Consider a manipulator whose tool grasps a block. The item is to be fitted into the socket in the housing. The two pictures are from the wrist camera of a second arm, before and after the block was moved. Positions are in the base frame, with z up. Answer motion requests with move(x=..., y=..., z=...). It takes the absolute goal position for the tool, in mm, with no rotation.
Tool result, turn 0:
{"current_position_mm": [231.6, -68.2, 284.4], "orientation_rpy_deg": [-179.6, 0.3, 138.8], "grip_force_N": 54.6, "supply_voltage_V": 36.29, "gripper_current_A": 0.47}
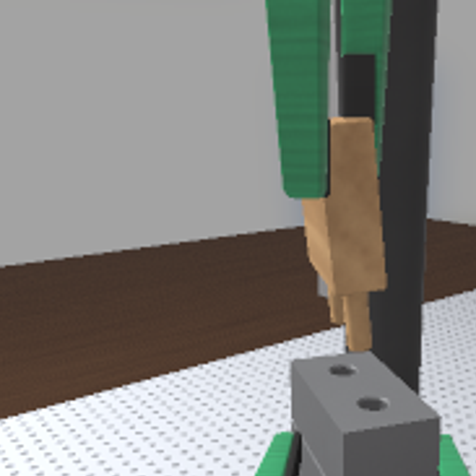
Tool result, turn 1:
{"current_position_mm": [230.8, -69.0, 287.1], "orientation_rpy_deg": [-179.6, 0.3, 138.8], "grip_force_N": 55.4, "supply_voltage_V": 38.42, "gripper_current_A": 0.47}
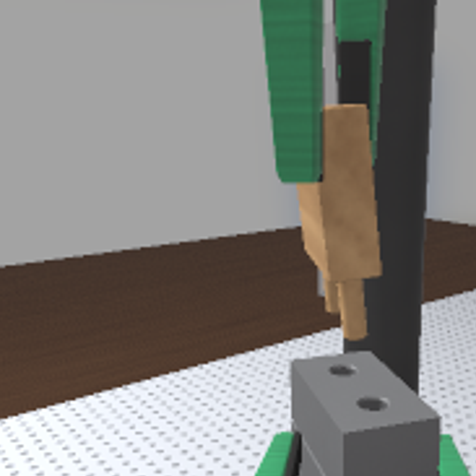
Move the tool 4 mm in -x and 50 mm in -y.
move(x=226.8, y=-119.0, z=287.1)

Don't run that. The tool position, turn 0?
[231.6, -68.2, 284.4]
